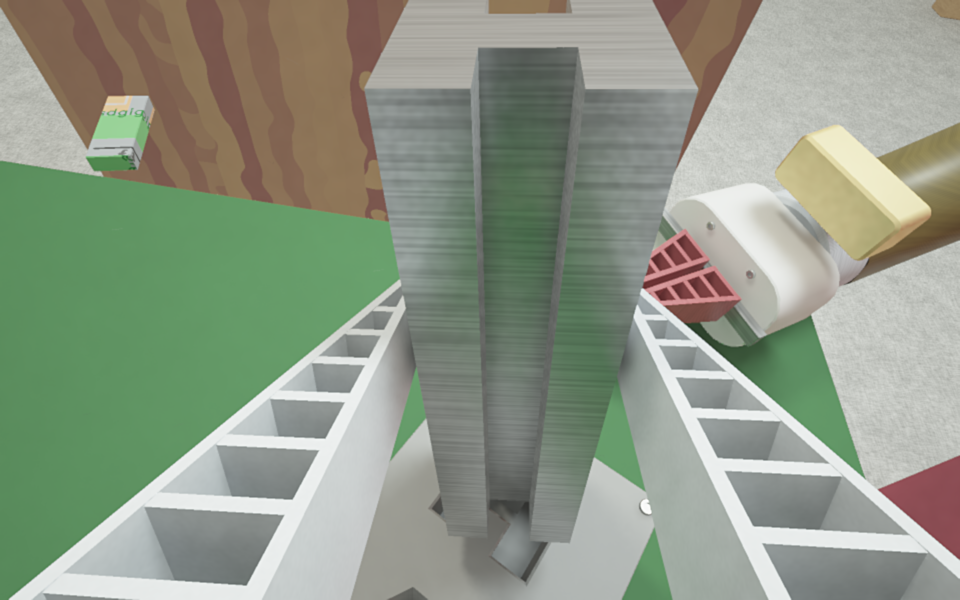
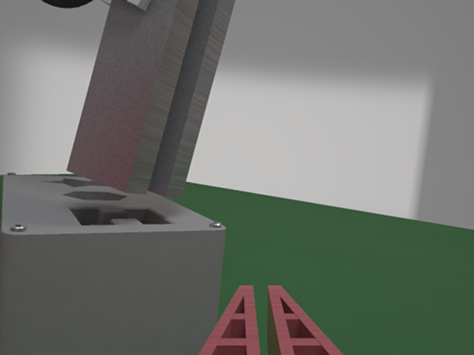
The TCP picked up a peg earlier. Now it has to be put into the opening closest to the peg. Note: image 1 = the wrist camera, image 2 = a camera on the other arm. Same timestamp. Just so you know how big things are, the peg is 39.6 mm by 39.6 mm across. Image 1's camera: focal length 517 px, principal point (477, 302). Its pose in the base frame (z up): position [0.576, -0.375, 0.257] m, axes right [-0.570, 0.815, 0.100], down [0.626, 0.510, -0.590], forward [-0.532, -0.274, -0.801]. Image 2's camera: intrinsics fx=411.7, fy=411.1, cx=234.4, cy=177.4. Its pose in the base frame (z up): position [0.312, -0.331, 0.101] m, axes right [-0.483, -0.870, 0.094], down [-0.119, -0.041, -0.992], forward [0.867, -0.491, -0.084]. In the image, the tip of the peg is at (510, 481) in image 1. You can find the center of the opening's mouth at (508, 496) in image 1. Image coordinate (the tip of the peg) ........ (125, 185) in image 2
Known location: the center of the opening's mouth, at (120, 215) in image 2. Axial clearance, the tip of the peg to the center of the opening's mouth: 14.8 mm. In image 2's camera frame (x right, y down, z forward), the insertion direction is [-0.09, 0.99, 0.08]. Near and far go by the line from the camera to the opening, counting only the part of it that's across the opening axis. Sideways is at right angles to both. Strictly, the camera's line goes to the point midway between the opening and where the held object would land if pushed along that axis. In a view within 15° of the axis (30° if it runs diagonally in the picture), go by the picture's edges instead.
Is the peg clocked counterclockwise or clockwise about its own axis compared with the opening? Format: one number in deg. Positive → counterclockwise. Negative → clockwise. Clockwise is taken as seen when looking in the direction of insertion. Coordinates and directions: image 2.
+31

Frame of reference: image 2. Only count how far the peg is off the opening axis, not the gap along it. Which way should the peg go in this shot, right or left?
It should go left.

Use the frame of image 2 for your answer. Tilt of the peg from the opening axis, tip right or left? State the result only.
left

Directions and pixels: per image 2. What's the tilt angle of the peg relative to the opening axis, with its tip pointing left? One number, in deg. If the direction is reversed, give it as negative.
+10
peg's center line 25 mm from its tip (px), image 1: (511, 446)
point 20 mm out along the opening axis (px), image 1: (517, 479)
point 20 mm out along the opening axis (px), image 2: (123, 174)
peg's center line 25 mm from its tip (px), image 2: (139, 135)
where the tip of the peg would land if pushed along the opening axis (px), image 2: (123, 215)
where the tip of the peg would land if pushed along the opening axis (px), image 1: (504, 493)

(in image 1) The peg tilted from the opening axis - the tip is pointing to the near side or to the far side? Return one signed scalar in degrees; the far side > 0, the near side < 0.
-3

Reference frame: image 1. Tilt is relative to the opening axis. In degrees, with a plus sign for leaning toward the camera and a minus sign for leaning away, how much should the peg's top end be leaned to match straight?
+3°
